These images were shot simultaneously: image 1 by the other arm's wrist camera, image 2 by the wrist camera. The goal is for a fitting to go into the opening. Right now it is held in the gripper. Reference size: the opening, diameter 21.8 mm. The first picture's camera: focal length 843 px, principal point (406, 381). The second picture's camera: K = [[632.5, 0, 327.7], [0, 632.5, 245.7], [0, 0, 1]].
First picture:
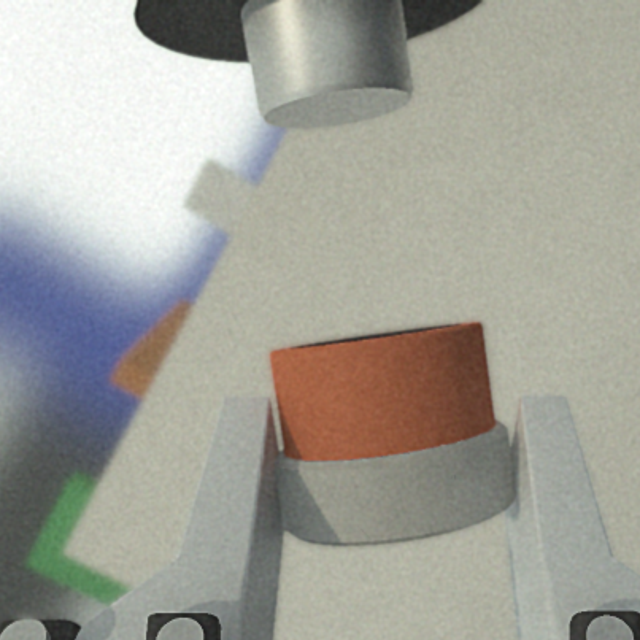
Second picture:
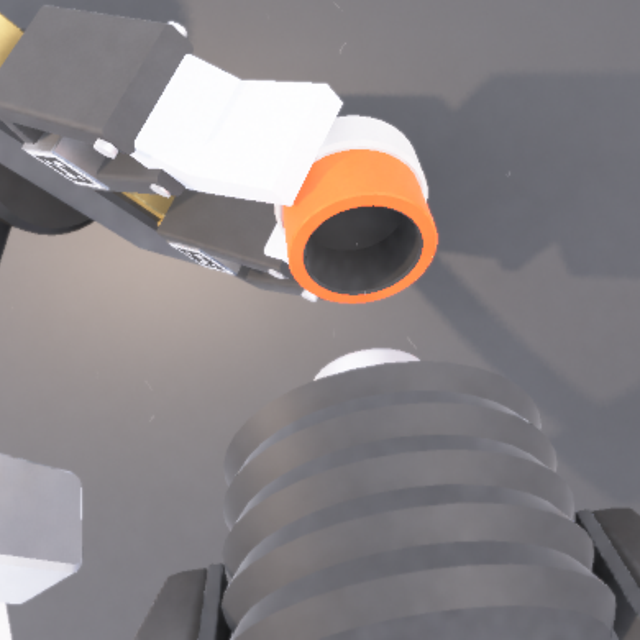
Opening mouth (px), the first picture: (375, 335)
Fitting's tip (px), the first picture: (337, 110)
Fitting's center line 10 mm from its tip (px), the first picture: (324, 27)
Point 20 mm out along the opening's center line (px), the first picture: (354, 182)
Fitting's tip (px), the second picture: (370, 386)
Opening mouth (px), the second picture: (363, 253)
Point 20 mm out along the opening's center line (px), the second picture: (383, 335)
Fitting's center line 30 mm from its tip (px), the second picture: (408, 591)
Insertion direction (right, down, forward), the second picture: [-0.12, -0.67, 0.73]
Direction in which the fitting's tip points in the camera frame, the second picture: [-0.11, -0.67, 0.74]
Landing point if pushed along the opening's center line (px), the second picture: (344, 261)
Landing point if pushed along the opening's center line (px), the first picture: (370, 337)
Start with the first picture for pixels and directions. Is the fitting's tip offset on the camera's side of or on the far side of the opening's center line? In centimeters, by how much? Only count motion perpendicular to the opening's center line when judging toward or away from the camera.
Camera's side, 0.39 cm
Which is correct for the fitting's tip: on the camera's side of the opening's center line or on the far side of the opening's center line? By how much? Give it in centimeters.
Camera's side, 0.39 cm
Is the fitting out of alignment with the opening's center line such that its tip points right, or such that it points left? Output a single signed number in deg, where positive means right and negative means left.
+1.0
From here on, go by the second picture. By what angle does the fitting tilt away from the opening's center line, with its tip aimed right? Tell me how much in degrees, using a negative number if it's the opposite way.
+0.8
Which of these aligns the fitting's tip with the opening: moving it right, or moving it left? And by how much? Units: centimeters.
Right, 0.38 cm
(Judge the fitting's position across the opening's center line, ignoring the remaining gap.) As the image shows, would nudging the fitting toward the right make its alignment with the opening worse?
No
